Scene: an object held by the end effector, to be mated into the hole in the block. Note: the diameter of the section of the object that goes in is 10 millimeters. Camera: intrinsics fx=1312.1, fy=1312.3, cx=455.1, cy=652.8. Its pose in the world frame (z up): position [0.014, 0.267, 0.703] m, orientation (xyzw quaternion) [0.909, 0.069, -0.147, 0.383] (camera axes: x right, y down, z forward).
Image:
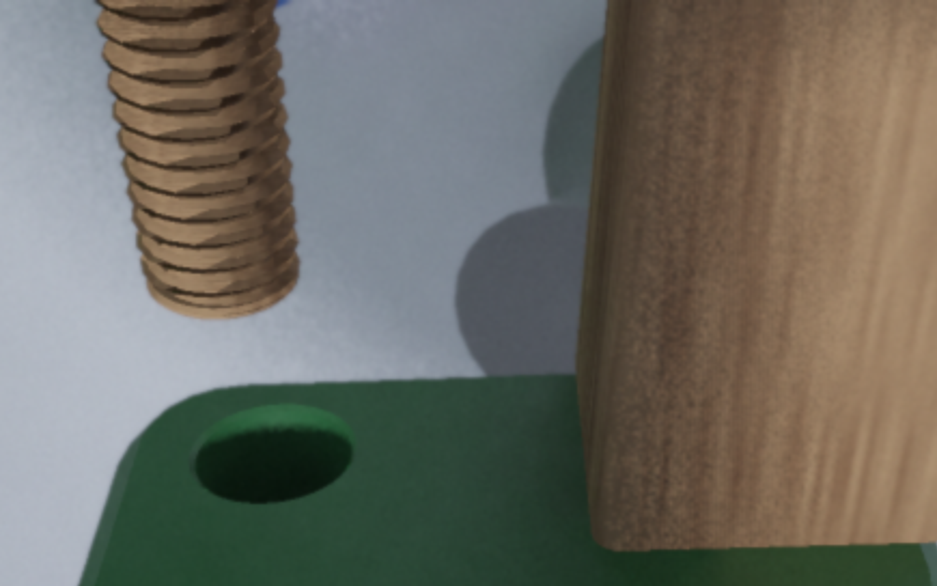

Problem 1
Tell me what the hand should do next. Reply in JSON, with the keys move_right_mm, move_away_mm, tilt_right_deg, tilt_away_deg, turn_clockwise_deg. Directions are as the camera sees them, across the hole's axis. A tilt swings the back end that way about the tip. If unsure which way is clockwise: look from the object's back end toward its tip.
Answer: {"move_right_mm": 1.2, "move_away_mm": -1.0, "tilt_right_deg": -2, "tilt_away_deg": 3, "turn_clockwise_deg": 0}
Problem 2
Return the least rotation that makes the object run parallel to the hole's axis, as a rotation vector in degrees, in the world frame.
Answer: [-1, 0, 4]
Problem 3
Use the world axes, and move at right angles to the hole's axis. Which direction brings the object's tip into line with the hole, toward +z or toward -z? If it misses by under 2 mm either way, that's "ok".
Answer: ok
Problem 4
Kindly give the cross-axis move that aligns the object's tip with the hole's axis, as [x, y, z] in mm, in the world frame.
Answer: [1.5, 0.1, 0.2]
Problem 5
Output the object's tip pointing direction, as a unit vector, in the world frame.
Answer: [0.00, -1.00, -0.02]
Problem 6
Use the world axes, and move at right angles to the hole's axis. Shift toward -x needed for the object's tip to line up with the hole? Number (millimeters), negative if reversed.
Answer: -1.5
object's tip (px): [223, 280]
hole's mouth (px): [272, 451]
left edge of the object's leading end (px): [146, 288]
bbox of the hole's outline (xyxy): [193, 407, 351, 500]
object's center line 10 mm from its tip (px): [202, 125]
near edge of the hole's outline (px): [281, 498]
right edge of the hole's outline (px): [350, 439]
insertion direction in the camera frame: [0.04, 0.71, 0.70]
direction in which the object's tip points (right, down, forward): [-0.01, 0.68, 0.73]
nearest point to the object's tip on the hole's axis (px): [244, 285]
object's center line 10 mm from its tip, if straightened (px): [194, 122]
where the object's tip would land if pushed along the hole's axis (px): [254, 446]
